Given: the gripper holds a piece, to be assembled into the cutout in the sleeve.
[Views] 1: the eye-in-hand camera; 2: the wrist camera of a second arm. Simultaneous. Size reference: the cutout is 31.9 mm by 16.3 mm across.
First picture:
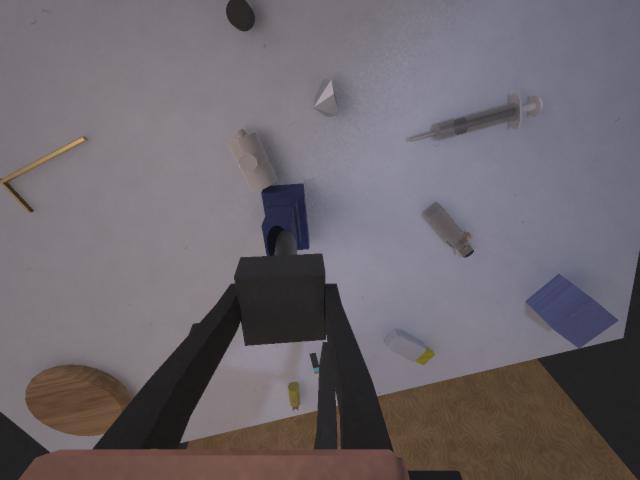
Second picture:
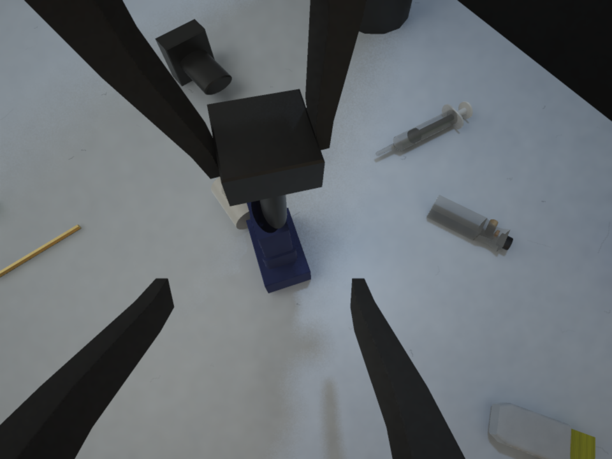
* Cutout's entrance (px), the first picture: (279, 246)
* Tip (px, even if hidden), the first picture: (286, 249)
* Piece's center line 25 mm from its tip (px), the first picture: (285, 268)
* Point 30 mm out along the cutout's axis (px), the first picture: (274, 269)
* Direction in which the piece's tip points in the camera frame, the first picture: [-0.10, -0.43, 0.90]
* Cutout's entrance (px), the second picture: (265, 210)
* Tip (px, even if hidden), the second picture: (273, 207)
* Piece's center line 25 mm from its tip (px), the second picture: (270, 184)
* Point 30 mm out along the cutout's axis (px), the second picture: (257, 183)
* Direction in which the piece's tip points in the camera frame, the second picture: [-0.03, 0.43, 0.90]
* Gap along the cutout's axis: 3 mm
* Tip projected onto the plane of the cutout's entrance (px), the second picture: (274, 209)
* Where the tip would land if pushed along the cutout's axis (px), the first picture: (286, 247)
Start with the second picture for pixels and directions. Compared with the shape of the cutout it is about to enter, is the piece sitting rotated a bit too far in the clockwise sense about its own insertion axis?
Yes
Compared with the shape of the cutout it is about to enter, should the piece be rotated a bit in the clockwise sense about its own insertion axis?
No
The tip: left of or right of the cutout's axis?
Right
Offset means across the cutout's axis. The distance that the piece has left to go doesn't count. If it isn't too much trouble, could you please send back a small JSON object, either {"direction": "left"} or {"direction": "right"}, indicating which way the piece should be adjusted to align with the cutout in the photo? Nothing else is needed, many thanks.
{"direction": "left"}
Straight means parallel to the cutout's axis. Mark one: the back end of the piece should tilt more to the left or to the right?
left
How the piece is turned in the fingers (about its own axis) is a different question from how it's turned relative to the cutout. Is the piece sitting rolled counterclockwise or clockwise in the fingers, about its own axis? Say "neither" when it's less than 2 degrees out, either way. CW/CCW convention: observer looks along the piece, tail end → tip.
neither
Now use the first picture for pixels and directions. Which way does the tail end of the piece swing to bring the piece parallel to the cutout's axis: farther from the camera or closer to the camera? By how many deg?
0.9 degrees farther
